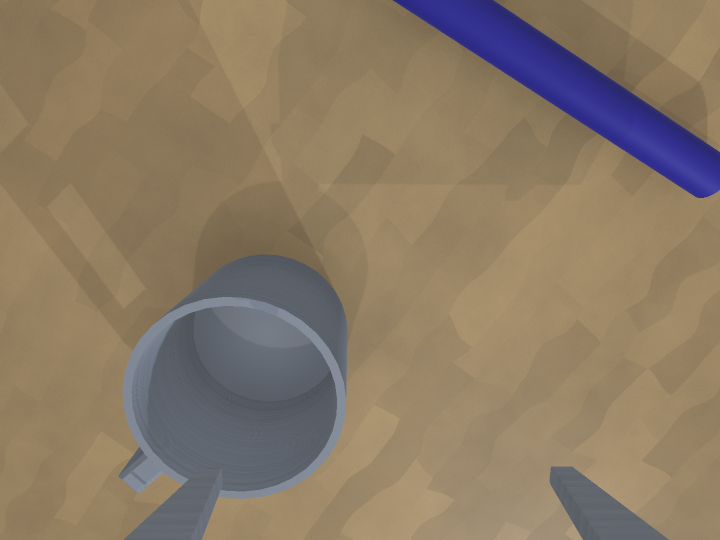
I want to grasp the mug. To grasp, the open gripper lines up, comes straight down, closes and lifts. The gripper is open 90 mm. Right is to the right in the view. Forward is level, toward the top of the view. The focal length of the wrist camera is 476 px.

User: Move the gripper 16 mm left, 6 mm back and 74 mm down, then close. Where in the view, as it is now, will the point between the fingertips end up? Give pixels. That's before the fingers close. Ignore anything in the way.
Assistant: [337, 374]

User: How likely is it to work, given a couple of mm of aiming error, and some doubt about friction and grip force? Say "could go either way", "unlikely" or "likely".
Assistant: likely
